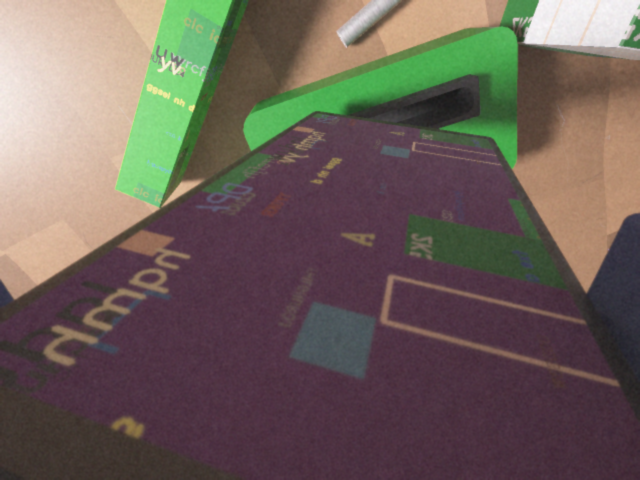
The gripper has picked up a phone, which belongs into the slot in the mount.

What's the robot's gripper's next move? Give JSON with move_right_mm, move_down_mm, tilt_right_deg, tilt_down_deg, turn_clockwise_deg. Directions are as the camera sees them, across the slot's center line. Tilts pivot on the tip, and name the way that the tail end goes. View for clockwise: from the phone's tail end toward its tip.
{"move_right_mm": 0.1, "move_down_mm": 0.3, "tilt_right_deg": 19, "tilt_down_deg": 0, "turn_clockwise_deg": -22}
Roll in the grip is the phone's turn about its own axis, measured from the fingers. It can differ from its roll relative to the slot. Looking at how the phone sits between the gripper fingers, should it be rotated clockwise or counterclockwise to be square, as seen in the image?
Counterclockwise
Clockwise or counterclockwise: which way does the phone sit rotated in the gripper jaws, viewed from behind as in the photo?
Clockwise
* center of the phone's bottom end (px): (396, 135)
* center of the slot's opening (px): (387, 126)
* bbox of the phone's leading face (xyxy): [309, 111, 494, 160]
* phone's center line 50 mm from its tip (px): (380, 181)
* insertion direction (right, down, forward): [-0.05, -0.52, 0.85]
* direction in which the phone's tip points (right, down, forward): [0.28, -0.50, 0.82]
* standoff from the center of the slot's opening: 16 mm
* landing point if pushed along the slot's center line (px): (387, 125)
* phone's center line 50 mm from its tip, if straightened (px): (444, 185)
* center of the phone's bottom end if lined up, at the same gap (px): (397, 136)
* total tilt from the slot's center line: 19 degrees
